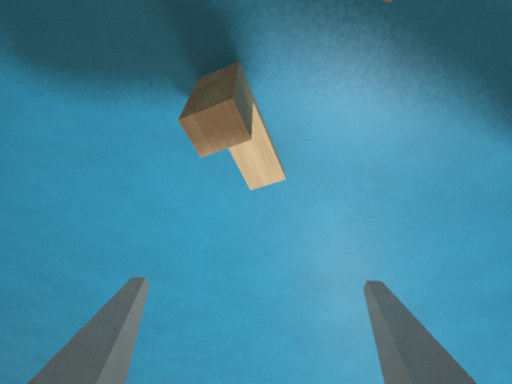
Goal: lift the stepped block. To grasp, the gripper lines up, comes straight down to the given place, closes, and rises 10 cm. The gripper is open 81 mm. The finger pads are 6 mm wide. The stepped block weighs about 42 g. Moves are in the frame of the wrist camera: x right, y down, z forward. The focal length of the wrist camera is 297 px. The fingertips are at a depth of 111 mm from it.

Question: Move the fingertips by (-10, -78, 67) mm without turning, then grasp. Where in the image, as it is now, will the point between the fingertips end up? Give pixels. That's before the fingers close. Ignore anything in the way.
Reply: (238, 118)

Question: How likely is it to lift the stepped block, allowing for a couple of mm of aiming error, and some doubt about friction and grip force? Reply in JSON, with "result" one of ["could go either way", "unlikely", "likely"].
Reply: {"result": "likely"}
